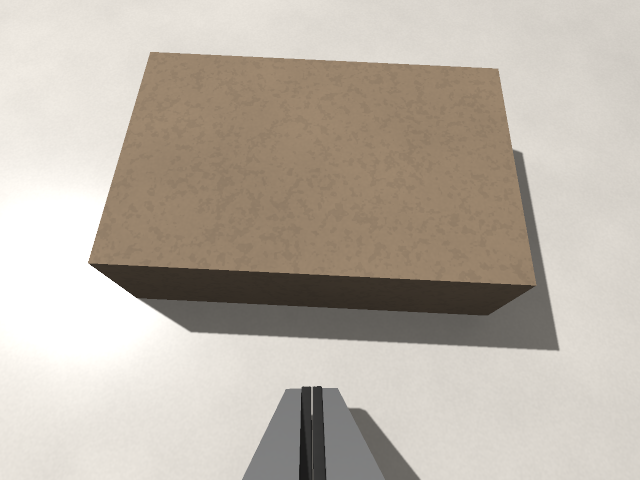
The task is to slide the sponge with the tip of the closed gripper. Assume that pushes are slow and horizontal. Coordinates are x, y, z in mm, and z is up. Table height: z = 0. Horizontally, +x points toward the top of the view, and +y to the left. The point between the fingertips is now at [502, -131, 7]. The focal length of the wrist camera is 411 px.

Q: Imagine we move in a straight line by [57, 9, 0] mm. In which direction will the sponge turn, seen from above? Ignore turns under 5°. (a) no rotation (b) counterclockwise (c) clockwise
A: c
